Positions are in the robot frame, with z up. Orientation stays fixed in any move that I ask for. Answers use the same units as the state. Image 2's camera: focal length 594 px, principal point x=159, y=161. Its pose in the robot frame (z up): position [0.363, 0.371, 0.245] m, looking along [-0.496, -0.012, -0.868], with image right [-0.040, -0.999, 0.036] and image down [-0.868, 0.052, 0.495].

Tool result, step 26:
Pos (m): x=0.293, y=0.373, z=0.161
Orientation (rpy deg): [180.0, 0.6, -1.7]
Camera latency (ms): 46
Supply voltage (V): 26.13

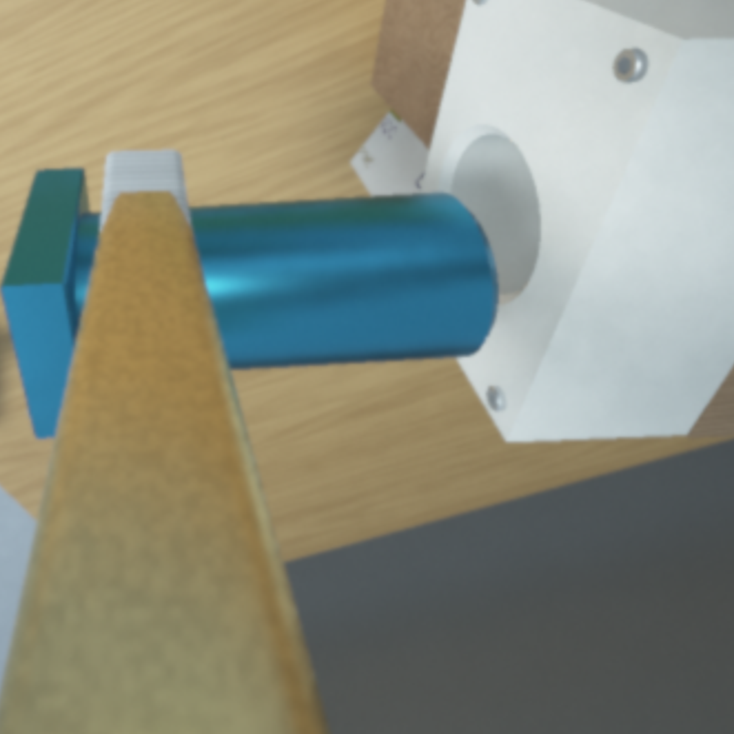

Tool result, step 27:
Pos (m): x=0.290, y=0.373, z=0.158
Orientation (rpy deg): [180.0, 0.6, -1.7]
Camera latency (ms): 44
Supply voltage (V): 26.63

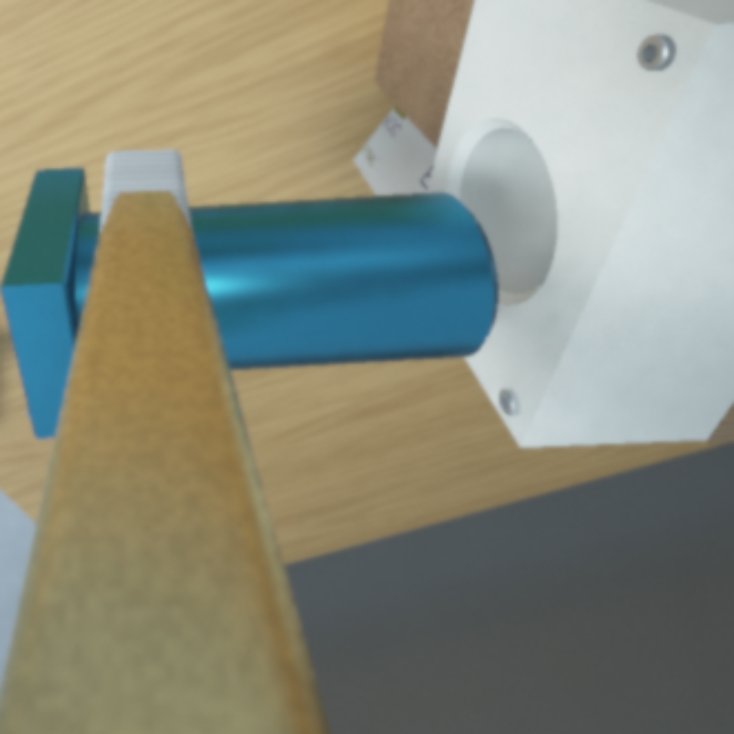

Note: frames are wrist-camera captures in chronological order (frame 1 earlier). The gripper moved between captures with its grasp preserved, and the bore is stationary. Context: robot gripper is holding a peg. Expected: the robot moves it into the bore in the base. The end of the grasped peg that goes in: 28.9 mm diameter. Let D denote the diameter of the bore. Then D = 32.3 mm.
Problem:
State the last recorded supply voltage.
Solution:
26.63 V
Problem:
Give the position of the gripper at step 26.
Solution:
x=0.293, y=0.373, z=0.161
